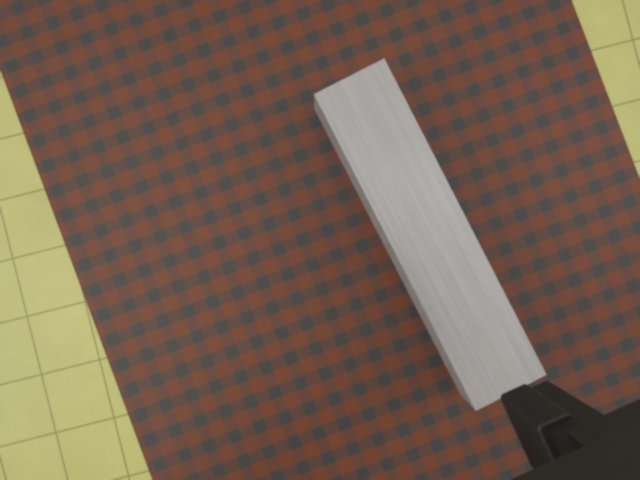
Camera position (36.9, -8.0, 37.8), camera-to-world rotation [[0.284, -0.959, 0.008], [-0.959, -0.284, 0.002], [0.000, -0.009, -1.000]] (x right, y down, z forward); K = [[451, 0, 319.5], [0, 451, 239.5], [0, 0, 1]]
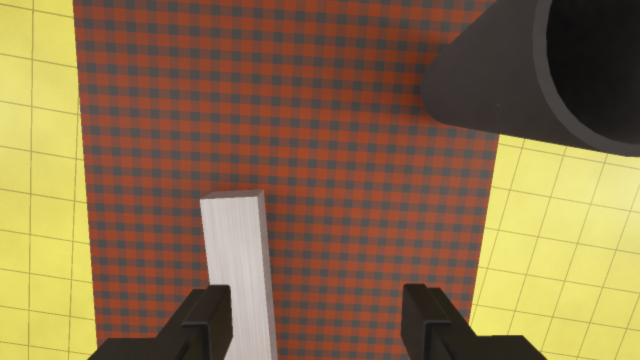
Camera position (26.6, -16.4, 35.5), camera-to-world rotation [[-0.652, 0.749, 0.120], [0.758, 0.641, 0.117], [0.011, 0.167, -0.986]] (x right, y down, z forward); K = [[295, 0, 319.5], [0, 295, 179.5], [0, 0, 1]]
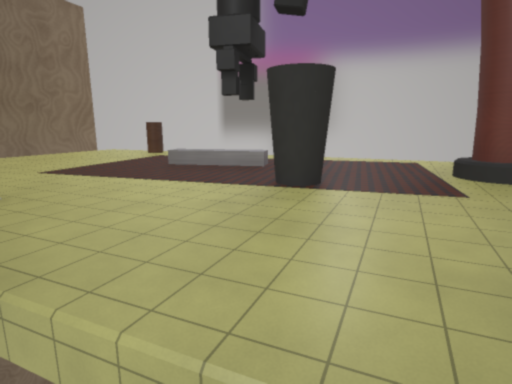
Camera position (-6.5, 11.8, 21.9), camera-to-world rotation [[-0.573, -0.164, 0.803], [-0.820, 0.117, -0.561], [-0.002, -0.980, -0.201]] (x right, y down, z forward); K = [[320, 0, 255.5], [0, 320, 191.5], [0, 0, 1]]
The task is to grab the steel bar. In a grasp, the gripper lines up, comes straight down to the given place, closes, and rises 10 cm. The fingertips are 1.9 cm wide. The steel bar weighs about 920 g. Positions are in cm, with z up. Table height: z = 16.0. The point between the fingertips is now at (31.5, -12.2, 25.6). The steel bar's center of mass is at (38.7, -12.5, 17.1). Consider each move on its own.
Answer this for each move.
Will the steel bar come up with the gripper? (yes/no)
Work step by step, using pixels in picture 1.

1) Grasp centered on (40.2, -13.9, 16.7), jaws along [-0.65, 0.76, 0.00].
Open fingertips: (399, 240) and (519, 186)
Their height above the table: 0.7 cm
Way in: a finger hits the steel bar at (380, 225).
Answer: no

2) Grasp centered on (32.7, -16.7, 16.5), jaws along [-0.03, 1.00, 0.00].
Open fingertips: (408, 364) and (535, 398)
Their height above the table: 0.5 cm
Way in: clear.
The fingers overlap it by 1.7 cm from their tips.
They meet a corner or a slope.
That's too steep for friction to hold.
Answer: no

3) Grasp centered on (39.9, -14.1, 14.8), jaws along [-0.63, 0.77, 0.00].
Open fingertips: (394, 244) and (506, 197)
Their height above the table: -1.2 cm
Way in: a finger hits the steel bar at (394, 223).
Answer: no
